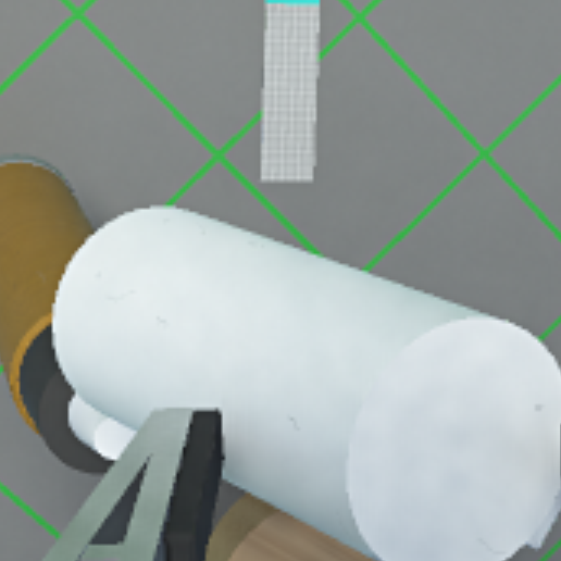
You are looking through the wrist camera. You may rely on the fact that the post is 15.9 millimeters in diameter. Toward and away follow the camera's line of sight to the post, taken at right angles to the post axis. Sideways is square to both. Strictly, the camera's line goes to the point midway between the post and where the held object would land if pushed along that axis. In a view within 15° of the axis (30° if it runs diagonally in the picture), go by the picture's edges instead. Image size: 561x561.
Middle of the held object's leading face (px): (153, 315)
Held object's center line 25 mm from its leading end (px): (287, 374)
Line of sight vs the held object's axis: 30°
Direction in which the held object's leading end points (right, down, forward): [-0.58, -0.23, 0.78]
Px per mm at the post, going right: 9.6
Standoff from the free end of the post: 21 mm
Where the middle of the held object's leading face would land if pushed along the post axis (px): (120, 258)
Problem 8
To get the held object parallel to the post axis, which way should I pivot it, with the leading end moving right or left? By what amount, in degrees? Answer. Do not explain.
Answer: 17° right
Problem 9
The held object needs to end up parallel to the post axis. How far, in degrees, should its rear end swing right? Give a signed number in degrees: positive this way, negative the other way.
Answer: -17
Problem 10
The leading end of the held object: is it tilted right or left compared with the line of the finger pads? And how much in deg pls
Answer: 33° left
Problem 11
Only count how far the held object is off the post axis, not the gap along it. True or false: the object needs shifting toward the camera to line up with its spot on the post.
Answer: False
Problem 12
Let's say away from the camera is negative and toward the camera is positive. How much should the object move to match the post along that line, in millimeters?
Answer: -18 mm
